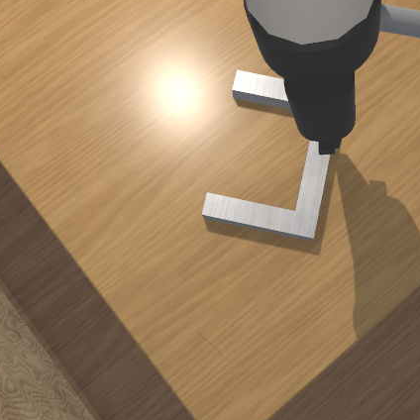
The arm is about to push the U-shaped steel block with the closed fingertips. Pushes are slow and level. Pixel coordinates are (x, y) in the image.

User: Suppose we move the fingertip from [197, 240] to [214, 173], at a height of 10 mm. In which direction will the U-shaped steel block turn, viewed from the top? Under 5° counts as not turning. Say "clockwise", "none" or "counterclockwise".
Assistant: clockwise

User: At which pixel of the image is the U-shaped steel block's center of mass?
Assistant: [287, 157]

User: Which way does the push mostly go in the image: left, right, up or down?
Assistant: up
